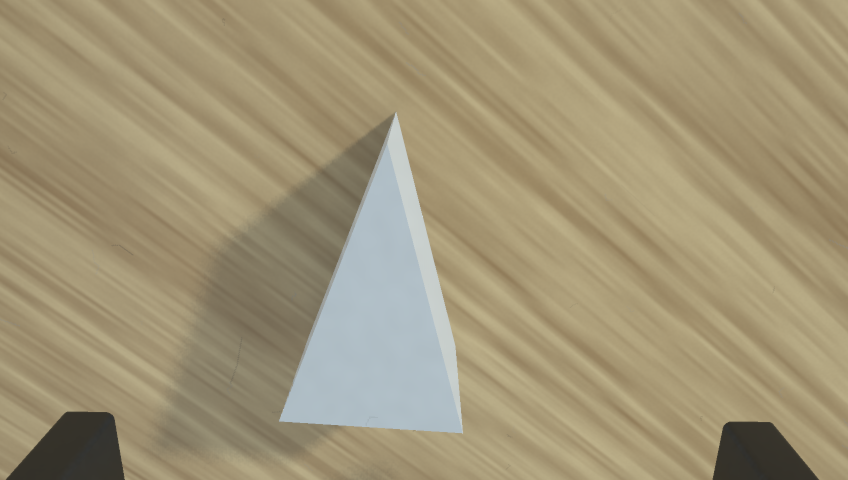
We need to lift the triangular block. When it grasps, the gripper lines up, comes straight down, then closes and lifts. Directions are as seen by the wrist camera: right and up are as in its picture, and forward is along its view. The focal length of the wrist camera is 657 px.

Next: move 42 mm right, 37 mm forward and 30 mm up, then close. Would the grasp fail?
Yes

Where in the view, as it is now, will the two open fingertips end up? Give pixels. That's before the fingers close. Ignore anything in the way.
(368, 294) and (816, 301)
